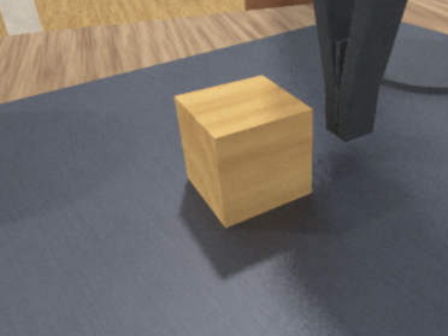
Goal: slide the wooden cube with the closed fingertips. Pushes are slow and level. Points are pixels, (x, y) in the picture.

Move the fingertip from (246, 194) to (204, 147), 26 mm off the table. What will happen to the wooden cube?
It slides, and turns clockwise by about 35° (seen from above).
